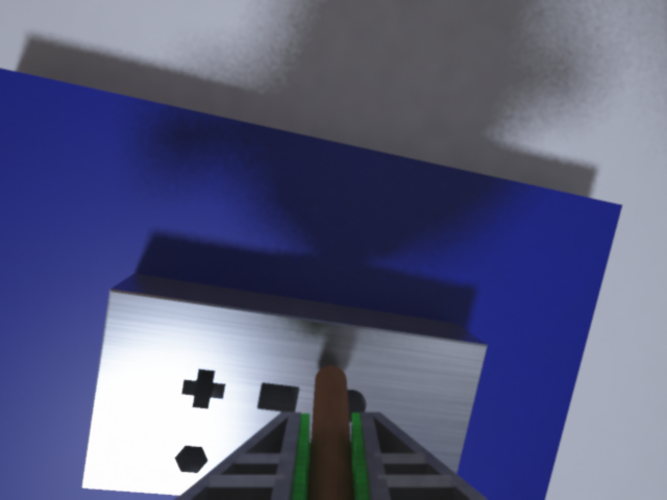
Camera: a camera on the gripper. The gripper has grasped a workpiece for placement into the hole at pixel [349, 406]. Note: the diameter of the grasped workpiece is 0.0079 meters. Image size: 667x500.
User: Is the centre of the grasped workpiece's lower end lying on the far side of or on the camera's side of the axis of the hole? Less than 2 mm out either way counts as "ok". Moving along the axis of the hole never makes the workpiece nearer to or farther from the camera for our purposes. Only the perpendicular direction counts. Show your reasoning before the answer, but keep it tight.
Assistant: Tip at (330, 380), hole at (349, 406)
Gap along the axis ≈ 4.7 mm
Pushed straight in, it lands at (328, 372)
Its miss has a component of 38.8 px towards the camera
Scale that way ≈ 3.58 px/mm
Offset = 38.8 / 3.58 = 10.8 mm
Answer: Camera's side

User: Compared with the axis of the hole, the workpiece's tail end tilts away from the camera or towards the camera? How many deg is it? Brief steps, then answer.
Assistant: Tip at (330, 380)
30 mm back along its center line: (330, 467)
If it were straight, that would be at (355, 451)
The difference has a component of 6.9 px away from the camera
At about 5.0 px/mm, that's 6.9 / 5.0 = 1.4 mm
Its tail end leans asin(1.4 / 30) = 3° that way, so its tip points towards the camera
Answer: 3° away

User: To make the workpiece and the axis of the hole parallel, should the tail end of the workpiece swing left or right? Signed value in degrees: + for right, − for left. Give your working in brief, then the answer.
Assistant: Tip at (330, 380)
30 mm back along its center line: (330, 467)
If it were straight, that would be at (355, 451)
The difference has a component of 29.1 px left
At about 5.59 px/mm, that's 29.1 / 5.59 = 5.2 mm
Its tail end leans asin(5.2 / 30) = 10° that way, so its tip points right
Answer: 10

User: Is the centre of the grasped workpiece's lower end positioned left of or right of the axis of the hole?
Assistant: Left
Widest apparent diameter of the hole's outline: 35 px
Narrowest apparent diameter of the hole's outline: 32 px
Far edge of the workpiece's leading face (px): (336, 393)
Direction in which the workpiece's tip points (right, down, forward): [0.00, -0.23, 0.97]
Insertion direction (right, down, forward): [-0.15, -0.13, 0.98]
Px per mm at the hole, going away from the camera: 3.5
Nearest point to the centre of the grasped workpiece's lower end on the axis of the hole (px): (352, 414)
